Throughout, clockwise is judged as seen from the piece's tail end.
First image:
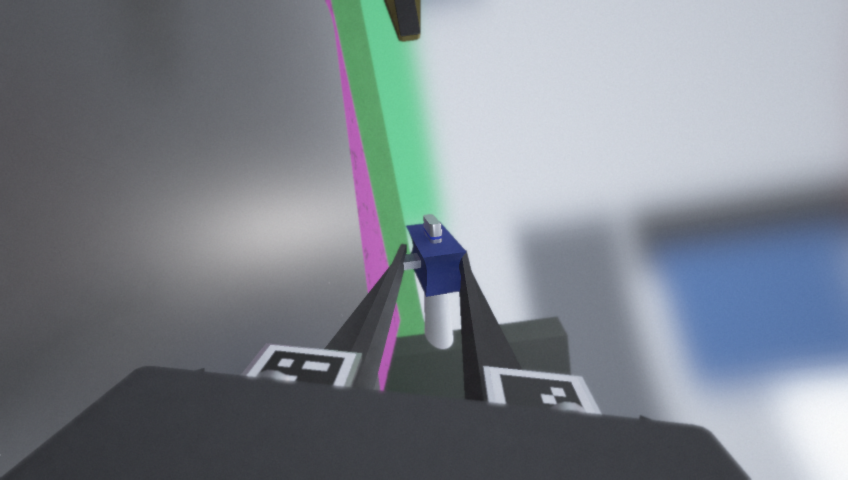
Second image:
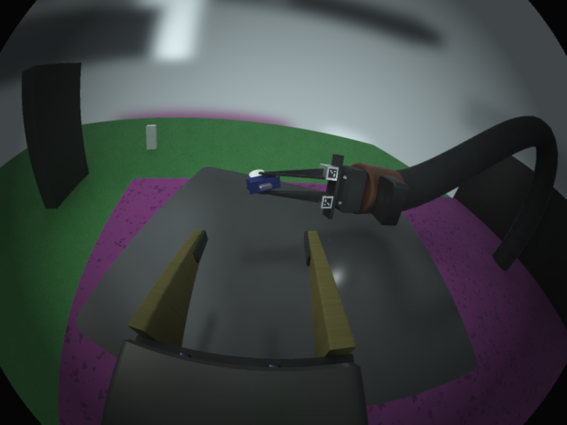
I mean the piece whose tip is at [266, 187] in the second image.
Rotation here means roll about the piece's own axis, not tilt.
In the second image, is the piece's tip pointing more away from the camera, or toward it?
toward

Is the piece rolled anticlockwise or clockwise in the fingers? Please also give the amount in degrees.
clockwise, 15.0 deg

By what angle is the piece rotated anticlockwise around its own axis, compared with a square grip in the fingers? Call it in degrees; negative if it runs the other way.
-15.0
